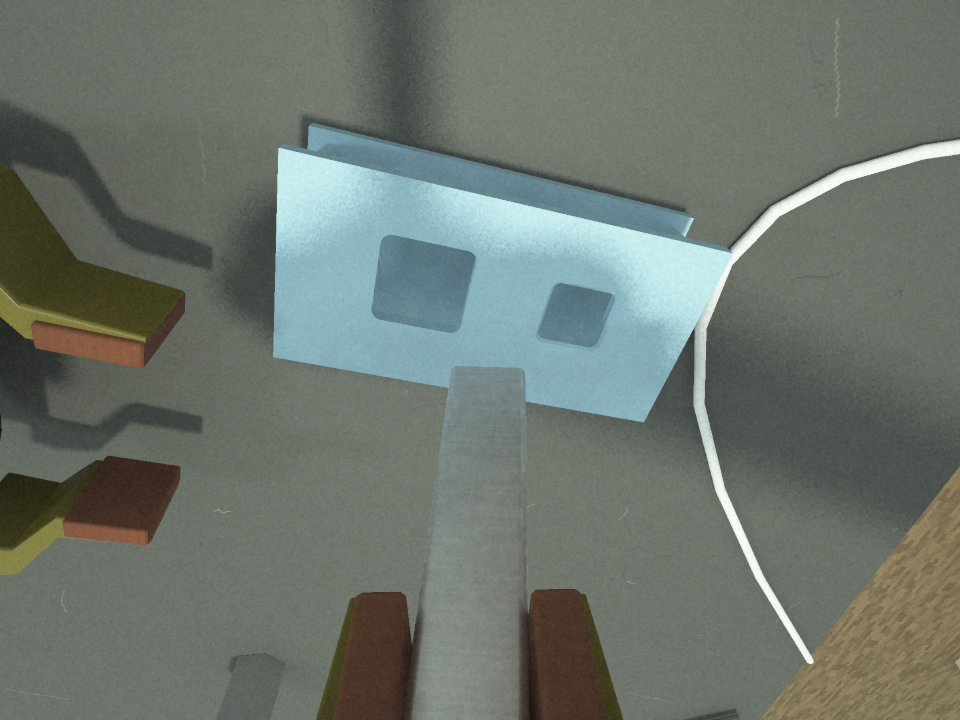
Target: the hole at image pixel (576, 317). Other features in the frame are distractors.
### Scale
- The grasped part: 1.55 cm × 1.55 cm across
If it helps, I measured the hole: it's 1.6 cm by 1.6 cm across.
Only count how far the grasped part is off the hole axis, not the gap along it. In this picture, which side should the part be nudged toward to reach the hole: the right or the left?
It should be nudged toward the right.
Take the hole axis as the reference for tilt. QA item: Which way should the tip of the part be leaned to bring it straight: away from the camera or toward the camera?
The tip should be leaned 7° away from the camera.
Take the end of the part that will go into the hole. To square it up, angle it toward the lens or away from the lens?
Away from the lens
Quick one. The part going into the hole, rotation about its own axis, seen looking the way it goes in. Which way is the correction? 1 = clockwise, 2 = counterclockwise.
1
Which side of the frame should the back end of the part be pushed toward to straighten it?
Right
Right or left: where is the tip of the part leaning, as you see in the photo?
right
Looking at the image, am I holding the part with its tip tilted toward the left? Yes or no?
No
